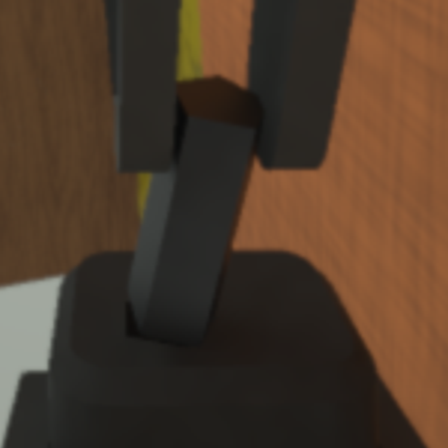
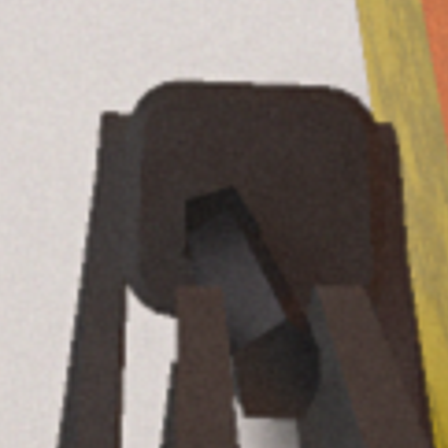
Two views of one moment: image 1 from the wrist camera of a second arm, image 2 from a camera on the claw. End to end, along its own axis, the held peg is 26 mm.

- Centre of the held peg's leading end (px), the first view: [171, 309]
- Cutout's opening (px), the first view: [165, 318]
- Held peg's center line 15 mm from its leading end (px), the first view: [199, 191]
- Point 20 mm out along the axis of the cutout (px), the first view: [164, 138]
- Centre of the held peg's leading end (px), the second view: [223, 250]
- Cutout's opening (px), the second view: [219, 229]
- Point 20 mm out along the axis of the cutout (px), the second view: [226, 259]
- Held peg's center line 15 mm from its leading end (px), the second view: [252, 315]
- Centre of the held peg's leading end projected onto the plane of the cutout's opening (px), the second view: [223, 247]
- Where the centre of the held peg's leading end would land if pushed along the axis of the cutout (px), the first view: [171, 329]

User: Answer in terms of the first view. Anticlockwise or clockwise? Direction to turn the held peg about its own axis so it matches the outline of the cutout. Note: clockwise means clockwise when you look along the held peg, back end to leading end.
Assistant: Clockwise

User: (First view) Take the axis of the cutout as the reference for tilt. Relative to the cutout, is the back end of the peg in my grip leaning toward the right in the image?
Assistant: Yes

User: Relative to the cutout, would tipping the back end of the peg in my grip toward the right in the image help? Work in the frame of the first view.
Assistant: No

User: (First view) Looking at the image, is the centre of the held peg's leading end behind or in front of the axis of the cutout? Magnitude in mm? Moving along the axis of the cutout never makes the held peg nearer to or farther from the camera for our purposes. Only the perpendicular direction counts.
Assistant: 2.0 mm in front

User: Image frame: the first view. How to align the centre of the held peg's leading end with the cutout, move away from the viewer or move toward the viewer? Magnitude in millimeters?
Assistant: 2.0 mm away

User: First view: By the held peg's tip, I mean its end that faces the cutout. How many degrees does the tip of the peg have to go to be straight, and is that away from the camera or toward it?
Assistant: 14°, toward the camera

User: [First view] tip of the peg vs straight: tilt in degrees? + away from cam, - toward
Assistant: +14°
